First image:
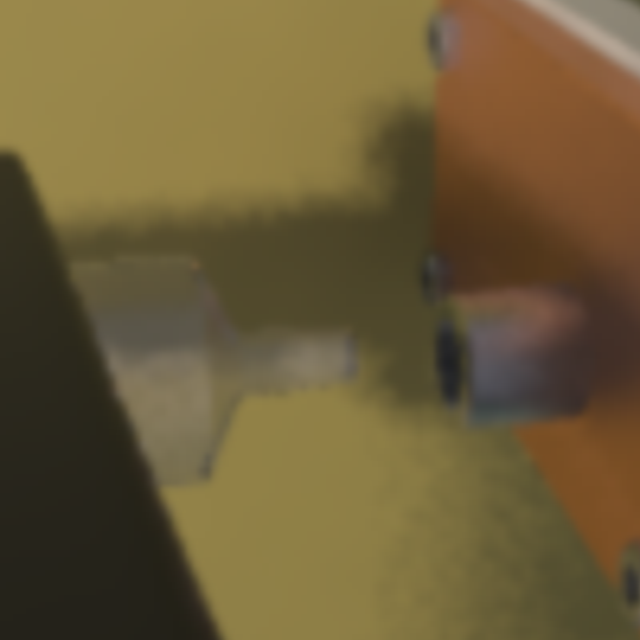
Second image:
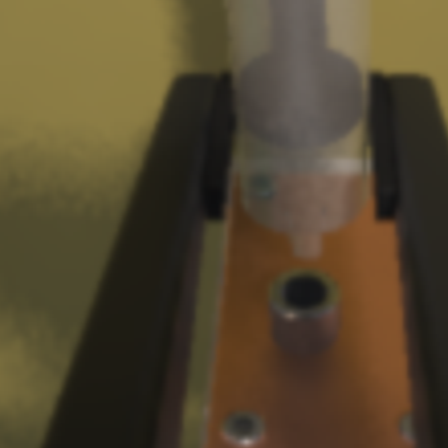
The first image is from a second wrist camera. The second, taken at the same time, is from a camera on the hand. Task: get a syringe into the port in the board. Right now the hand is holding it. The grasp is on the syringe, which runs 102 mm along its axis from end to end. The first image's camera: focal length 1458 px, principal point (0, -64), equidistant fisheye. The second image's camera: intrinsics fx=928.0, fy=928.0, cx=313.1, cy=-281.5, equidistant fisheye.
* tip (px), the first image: (351, 354)
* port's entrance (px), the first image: (448, 364)
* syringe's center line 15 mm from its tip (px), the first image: (169, 371)
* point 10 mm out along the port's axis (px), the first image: (329, 377)
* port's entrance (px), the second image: (304, 291)
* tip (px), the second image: (307, 249)
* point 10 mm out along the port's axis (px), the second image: (304, 251)
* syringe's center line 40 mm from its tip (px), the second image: (299, 43)
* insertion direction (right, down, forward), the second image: [0.00, 0.97, 0.25]
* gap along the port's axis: 7.6 mm
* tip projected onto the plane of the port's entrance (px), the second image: (307, 279)
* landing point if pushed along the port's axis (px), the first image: (440, 345)

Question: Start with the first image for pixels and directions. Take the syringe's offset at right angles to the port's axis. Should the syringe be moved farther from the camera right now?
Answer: No

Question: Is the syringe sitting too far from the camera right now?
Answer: Yes

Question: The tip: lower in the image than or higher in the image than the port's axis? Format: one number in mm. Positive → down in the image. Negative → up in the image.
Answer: -1.7
